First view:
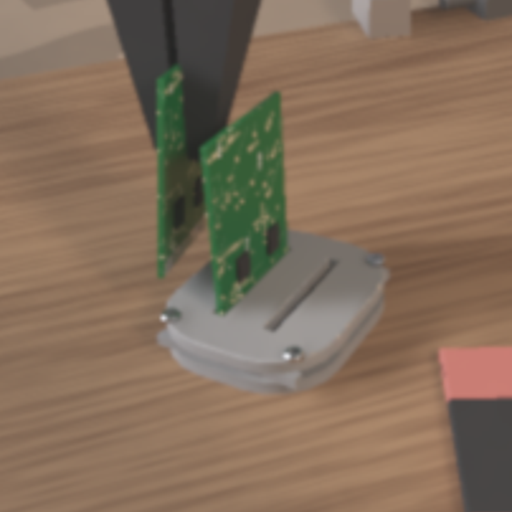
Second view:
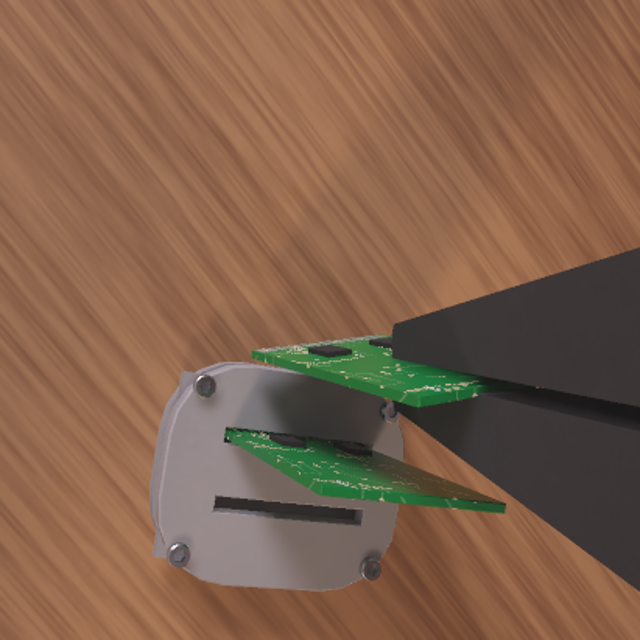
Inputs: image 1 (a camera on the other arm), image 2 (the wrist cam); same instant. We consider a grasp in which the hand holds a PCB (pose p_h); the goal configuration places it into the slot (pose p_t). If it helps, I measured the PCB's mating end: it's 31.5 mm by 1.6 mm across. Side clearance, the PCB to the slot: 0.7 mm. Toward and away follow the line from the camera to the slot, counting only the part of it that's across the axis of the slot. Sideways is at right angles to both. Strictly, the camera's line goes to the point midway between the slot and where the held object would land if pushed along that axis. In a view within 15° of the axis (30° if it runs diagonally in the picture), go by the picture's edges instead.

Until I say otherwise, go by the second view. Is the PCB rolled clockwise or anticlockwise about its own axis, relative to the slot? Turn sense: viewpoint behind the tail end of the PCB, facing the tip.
Anticlockwise
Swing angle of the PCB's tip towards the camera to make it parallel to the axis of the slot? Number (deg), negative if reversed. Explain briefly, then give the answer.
If it were straight, the PCB would be seen about 25° from end-on
It's seen about 34° from end-on
Its tail end leans 34 - 25 = 9° further from the camera, so its tip points nearer to the camera
Final answer: -9
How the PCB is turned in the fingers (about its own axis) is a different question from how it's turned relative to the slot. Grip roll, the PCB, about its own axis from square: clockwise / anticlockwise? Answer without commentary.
Anticlockwise
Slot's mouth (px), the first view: [302, 292]
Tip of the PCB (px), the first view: [182, 251]
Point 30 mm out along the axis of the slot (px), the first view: [298, 182]
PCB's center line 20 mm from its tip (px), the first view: [184, 177]
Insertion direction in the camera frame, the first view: [0.03, 0.80, 0.59]
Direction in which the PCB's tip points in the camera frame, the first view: [-0.08, 0.86, 0.50]
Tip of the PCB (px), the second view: [318, 345]
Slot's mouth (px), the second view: [291, 511]
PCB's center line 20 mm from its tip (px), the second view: [379, 359]
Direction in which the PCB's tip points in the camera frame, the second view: [-0.40, -0.01, 0.92]
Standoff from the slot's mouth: 2.2 mm
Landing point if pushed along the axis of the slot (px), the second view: [314, 345]
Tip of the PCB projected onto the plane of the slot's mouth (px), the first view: [183, 258]
